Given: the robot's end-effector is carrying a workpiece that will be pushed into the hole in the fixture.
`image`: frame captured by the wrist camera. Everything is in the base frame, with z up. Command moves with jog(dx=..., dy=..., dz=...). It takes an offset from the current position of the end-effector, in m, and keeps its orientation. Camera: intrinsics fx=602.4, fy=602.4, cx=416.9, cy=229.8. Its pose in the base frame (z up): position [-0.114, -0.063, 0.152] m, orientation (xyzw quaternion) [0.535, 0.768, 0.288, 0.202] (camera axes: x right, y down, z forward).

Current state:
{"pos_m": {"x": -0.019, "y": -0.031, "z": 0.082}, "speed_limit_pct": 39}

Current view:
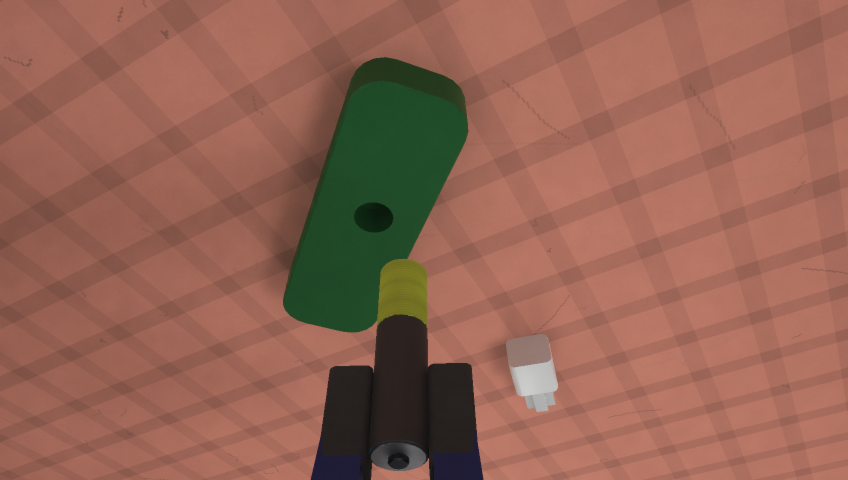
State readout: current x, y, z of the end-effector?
{"x": -0.019, "y": -0.031, "z": 0.082}
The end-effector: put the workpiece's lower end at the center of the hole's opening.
jog(dx=0.021, dy=-0.003, dz=-0.042)
